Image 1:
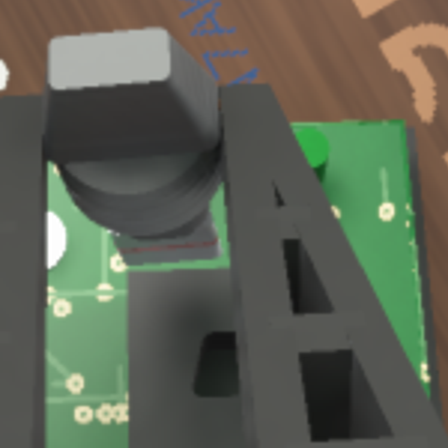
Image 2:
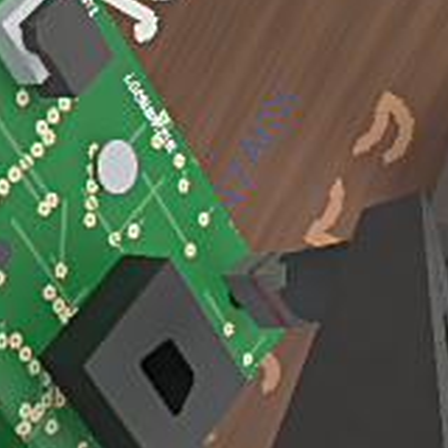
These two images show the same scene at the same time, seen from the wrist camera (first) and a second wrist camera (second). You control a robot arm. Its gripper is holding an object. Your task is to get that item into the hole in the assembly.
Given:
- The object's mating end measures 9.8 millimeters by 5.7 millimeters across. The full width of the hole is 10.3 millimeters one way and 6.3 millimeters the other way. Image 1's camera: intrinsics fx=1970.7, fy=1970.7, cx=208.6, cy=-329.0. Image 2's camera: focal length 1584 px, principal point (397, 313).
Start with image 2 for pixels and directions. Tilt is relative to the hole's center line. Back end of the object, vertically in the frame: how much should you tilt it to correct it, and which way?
4°, down
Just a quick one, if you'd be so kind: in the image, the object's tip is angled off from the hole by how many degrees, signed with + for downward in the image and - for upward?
+4°
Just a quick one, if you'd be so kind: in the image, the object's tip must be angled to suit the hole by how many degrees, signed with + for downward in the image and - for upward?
-4°
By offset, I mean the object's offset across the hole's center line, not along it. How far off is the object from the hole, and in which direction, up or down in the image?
12 mm up
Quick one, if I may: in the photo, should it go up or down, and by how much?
Down, 12 mm
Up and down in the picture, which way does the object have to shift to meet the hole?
Down
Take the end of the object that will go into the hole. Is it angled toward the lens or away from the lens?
Away from the lens
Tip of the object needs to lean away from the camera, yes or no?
No
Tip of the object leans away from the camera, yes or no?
Yes
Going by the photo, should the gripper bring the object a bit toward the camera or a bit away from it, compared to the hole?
A bit toward the camera, 1 mm.
